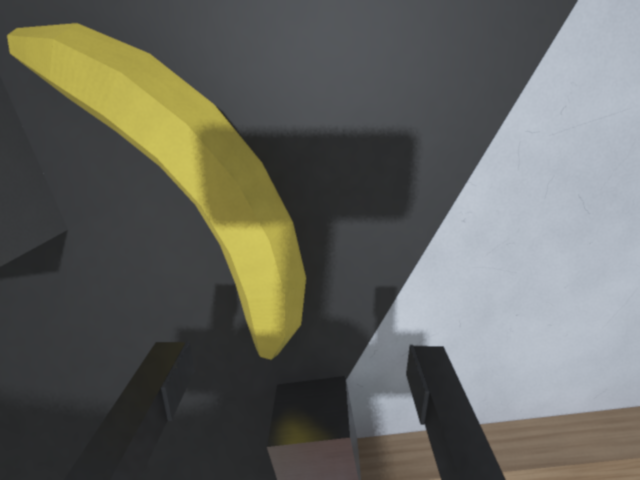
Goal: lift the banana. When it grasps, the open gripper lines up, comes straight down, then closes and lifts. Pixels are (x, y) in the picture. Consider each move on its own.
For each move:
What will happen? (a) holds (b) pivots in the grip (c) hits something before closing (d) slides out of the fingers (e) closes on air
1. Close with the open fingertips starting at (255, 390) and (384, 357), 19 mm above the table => e
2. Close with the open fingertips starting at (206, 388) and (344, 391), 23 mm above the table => e
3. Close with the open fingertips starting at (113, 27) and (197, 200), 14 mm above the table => c
